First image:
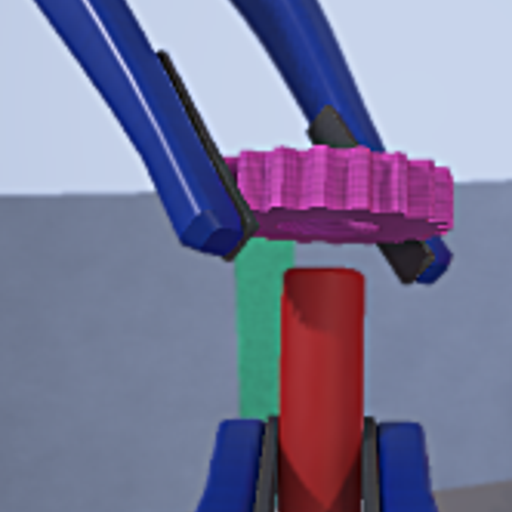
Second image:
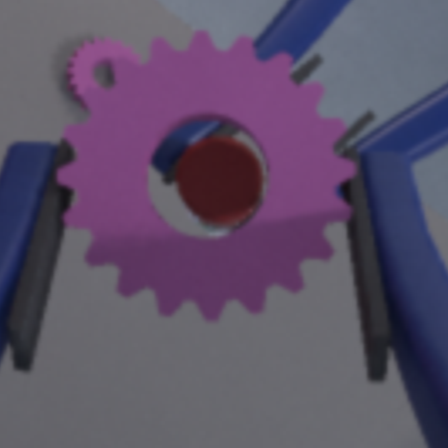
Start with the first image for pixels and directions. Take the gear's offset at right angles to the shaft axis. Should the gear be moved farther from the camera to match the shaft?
No

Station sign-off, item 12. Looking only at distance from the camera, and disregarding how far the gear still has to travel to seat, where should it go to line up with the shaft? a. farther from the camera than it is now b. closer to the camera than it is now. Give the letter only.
b

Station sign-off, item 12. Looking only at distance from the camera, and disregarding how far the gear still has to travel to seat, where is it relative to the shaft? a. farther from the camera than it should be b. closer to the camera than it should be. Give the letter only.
a
